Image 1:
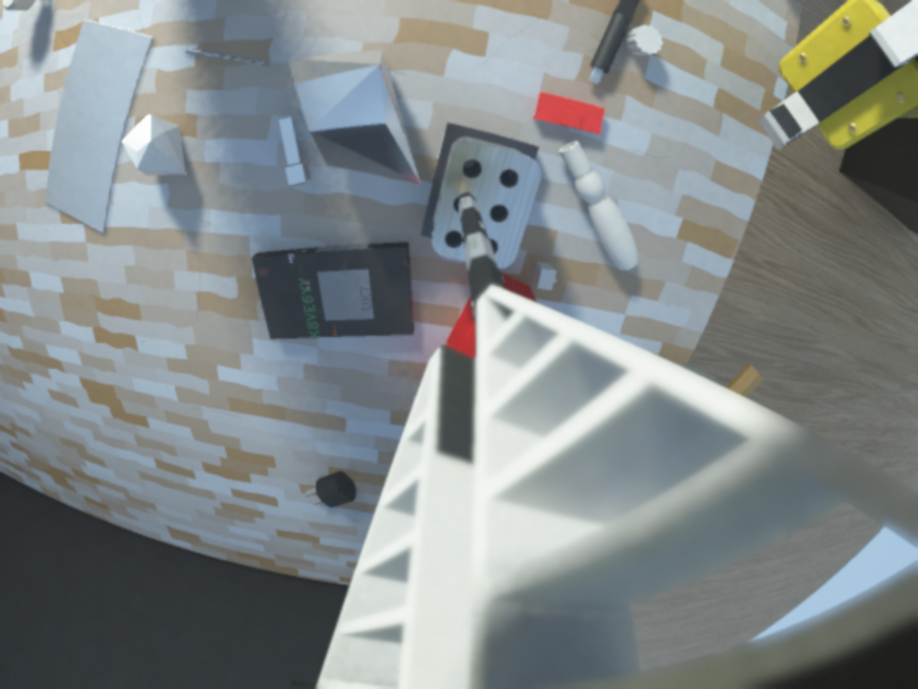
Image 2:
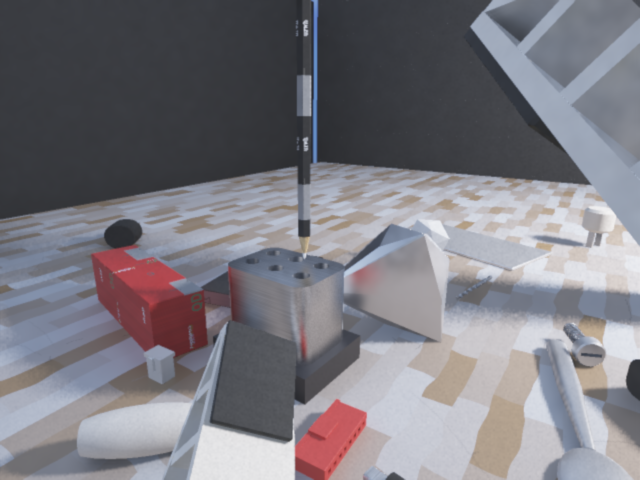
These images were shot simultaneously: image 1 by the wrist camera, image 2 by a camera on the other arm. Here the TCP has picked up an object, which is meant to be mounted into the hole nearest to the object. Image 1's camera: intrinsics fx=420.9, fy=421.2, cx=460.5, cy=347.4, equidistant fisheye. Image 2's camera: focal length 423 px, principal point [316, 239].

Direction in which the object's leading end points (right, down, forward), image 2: [-0.01, 0.95, 0.30]
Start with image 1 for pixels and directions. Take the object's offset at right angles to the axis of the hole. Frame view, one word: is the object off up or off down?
up
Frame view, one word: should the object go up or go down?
down
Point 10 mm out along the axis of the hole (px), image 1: [463, 209]
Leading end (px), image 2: [304, 258]
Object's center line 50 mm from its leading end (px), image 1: [471, 223]
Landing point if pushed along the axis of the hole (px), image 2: [304, 261]
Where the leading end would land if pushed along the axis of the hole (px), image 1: [464, 193]
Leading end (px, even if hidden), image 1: [465, 194]
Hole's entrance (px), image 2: [296, 259]
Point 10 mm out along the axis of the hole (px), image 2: [296, 241]
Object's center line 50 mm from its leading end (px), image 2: [304, 163]
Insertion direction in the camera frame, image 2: [-0.01, 0.95, 0.30]
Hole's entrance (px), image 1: [462, 204]
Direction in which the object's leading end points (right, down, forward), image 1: [-0.04, -0.53, 0.85]
